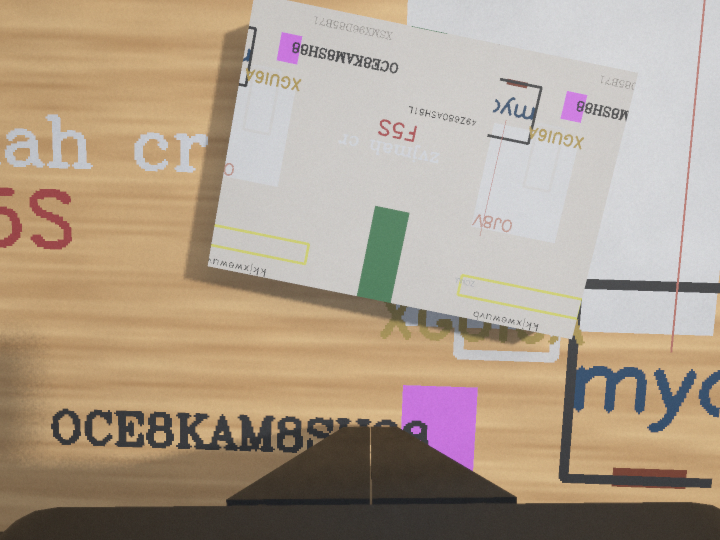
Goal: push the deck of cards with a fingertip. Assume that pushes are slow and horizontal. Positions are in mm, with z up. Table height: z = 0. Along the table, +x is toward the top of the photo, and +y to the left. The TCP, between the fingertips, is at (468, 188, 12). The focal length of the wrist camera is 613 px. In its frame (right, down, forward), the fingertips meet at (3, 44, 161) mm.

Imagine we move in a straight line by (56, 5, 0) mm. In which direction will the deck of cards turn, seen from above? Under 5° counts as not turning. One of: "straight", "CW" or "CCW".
CW
